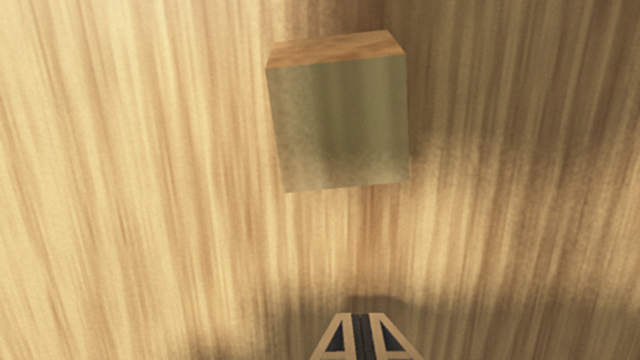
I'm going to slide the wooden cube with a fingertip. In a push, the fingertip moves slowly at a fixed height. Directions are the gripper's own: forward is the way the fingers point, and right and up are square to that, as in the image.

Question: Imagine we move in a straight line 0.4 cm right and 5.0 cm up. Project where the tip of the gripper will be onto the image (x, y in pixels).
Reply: (392, 121)

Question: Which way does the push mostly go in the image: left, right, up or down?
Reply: up

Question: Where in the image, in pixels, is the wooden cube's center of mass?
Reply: (338, 107)

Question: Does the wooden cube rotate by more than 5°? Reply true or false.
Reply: true

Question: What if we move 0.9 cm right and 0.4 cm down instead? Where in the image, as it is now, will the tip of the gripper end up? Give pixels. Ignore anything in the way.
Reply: (396, 344)

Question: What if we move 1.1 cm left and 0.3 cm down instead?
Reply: (309, 342)
